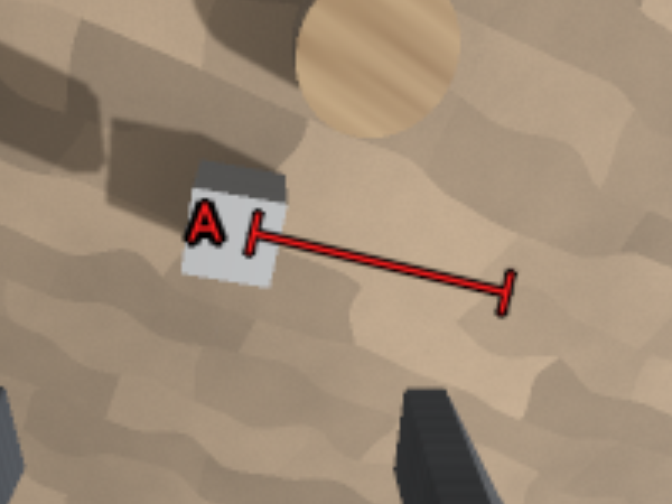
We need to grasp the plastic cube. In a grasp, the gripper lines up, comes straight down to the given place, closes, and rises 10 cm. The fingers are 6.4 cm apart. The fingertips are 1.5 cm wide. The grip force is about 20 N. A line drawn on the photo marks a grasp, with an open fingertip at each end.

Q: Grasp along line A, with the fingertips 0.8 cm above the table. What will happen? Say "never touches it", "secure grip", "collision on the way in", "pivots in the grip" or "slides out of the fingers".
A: collision on the way in
